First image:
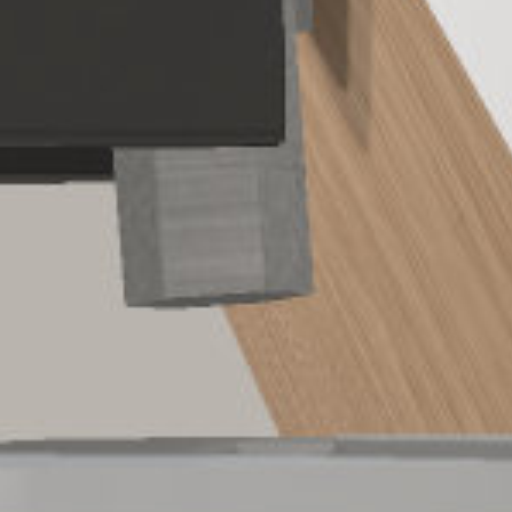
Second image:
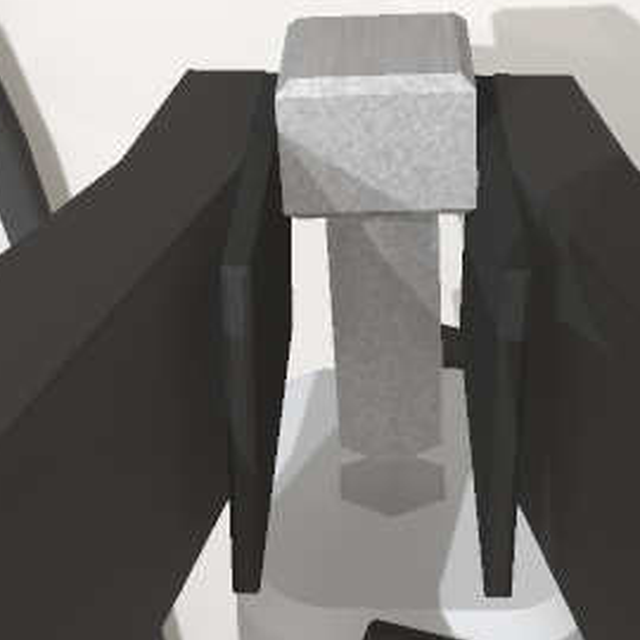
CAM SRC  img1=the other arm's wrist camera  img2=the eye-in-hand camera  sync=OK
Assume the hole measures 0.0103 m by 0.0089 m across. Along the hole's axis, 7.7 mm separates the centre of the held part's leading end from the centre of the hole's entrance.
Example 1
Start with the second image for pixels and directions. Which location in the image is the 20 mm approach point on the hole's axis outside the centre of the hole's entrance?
[396, 279]

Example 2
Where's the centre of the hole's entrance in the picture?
[392, 478]

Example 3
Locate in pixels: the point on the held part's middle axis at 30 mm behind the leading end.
[378, 102]

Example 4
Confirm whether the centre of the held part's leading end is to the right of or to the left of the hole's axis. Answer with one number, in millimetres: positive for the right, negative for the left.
0

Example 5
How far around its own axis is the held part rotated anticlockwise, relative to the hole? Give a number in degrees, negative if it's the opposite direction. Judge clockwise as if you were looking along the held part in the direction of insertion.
0

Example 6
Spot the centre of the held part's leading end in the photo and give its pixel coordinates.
[391, 427]

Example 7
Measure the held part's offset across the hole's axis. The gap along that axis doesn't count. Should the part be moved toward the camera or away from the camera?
away from the camera

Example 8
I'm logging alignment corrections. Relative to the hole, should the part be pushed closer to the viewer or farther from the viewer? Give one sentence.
It should be pushed farther from the viewer.

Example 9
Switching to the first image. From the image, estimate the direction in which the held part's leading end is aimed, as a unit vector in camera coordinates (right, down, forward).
[0.07, 0.99, 0.10]

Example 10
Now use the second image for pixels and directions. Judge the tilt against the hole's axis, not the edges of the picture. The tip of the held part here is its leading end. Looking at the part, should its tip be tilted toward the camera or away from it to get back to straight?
toward

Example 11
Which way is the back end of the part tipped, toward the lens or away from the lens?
Toward the lens

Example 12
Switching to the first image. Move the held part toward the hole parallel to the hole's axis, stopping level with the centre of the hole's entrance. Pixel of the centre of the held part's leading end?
[221, 447]

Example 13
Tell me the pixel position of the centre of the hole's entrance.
[285, 447]

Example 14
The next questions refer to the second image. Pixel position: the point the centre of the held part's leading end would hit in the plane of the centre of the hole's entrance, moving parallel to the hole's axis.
[390, 502]

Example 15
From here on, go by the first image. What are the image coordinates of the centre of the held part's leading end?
[219, 300]

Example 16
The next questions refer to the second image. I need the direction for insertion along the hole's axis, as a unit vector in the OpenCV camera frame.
[-0.01, 0.91, 0.41]
